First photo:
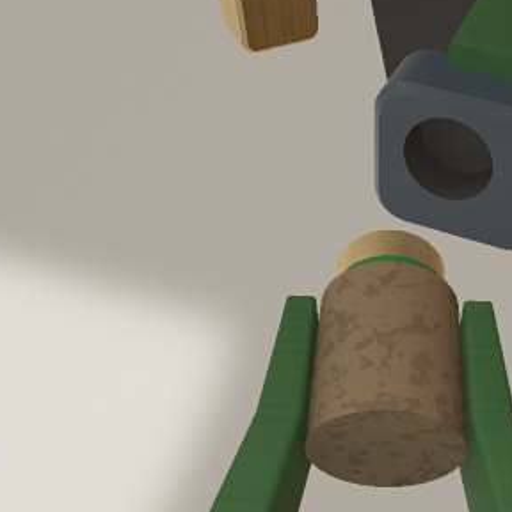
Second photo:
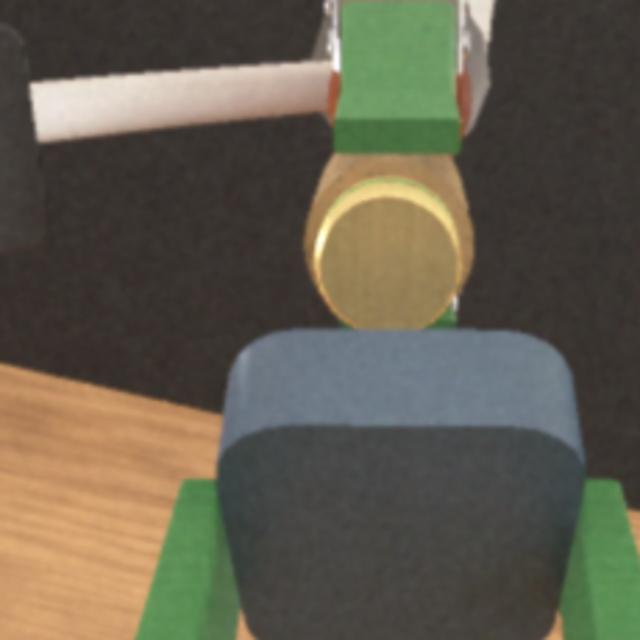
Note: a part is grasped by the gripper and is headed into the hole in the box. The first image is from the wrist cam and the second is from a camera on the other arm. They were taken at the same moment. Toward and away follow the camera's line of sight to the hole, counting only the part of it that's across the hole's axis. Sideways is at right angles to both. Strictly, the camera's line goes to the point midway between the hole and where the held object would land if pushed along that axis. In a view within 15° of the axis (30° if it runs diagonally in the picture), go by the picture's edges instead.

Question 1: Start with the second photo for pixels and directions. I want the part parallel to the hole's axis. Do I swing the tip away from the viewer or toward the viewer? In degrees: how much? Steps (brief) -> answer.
Tip at (388, 267)
30 mm back along its center line: (390, 217)
If it were straight, that would be at (390, 151)
The difference has a component of 58.9 px away from the viewer
At about 5.5 px/mm, that's 58.9 / 5.5 = 10.7 mm
Its tail end leans asin(10.7 / 30) = 21° that way, so its tip points toward the viewer
=> 21° away
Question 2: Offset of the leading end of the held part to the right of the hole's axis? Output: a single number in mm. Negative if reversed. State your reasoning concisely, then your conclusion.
Tip at (388, 267), hole at (369, 438)
Gap along the axis ≈ 33.3 mm
Pushed straight in, it lands at (385, 439)
Its miss has a component of 16.7 px to the right
Scale that way ≈ 8.39 px/mm
Offset = 16.7 / 8.39 = 2.0 mm
=> +2.0
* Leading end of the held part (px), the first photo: (390, 267)
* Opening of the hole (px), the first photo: (447, 161)
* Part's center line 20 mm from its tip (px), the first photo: (388, 350)
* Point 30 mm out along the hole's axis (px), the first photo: (396, 249)
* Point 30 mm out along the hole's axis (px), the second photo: (373, 281)
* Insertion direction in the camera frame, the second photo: [0.01, 0.78, -0.63]
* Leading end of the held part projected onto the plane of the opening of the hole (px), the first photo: (447, 168)
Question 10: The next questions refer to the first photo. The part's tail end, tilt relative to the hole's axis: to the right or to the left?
Right
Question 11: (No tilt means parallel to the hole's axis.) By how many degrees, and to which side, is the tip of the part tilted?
20° to the left
